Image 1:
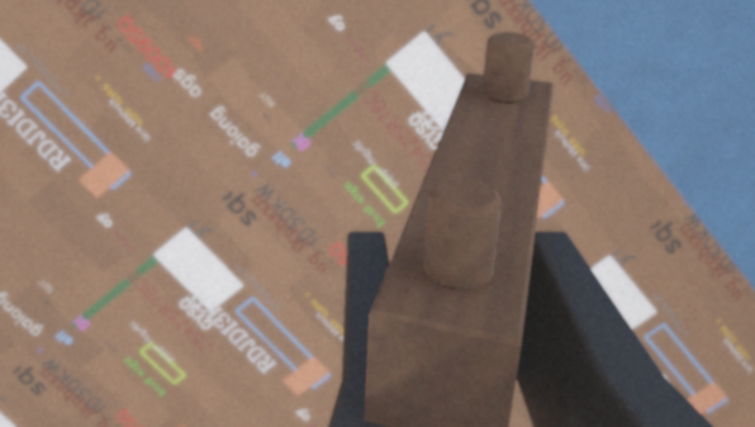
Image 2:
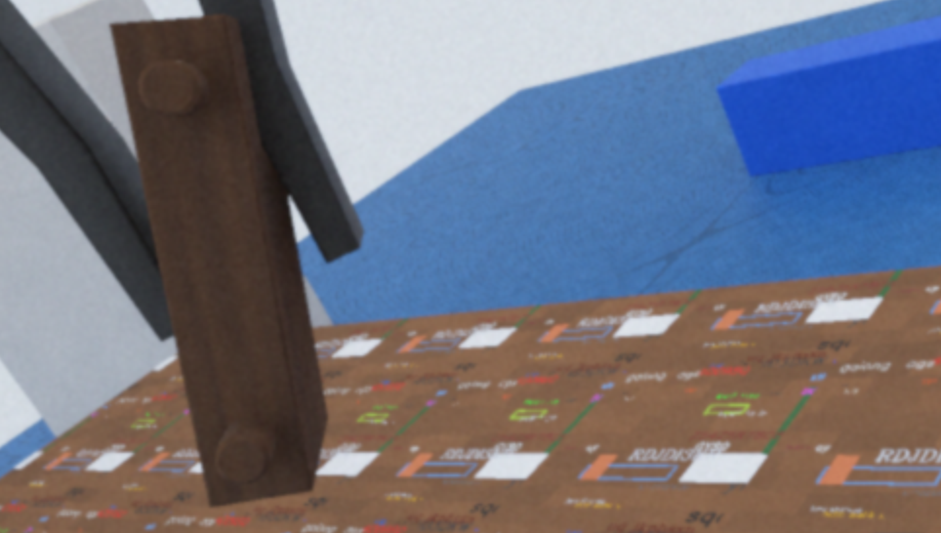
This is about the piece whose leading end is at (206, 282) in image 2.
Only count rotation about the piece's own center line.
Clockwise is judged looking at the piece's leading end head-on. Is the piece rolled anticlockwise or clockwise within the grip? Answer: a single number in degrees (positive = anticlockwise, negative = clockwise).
-19
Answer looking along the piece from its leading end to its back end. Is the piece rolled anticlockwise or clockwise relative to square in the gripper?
Clockwise
